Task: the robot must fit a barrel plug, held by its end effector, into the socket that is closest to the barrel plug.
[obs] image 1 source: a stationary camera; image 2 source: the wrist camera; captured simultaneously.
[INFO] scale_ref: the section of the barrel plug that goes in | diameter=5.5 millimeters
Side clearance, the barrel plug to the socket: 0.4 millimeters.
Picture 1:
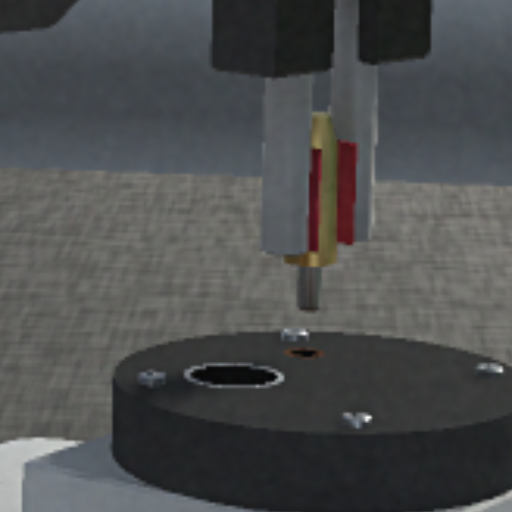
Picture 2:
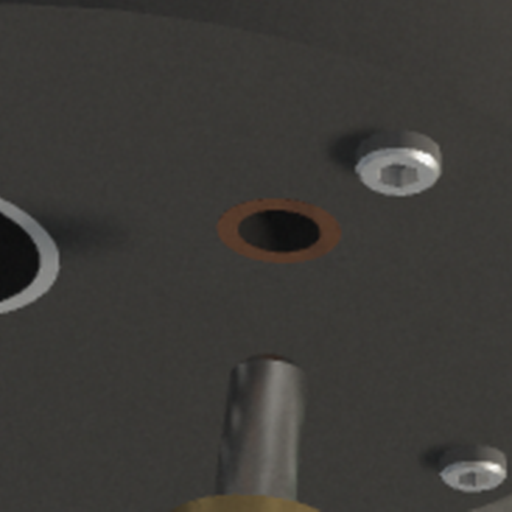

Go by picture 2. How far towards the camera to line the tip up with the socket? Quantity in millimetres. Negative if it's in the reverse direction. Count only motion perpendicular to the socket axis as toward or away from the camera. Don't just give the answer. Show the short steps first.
Picture 2: tip at (270,366), socket at (279,231)
Picture 1: tip at (309,309), socket at (304,353)
Let g be the gap along the axis, d the offset away from picture 2's camera, and s the offset to the right in picture 2
s ≈ 0.3 mm
In picture 2 it looks 9.0 mm out along the axis: 0.87 g + 0.49 d = 9.0
In picture 1 it looks 9.8 mm out along the axis: 0.97 g - 0.17 d + 0.16 s = 9.8
Solving: g = 10.1 mm, d = 0.4 mm
Answer: +0.4
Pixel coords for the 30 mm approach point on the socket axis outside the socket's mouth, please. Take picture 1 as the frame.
(309,221)
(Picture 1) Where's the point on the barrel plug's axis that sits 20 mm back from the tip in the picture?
(311,221)
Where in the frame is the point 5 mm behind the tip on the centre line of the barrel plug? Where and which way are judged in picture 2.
(261,438)
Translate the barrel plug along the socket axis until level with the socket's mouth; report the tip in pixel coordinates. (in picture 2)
(283,234)
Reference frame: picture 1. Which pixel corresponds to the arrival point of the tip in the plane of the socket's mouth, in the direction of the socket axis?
(307,353)
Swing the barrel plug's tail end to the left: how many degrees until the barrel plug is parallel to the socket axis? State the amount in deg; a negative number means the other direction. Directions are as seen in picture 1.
-1
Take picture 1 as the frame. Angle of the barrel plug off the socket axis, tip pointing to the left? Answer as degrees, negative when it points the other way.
-1
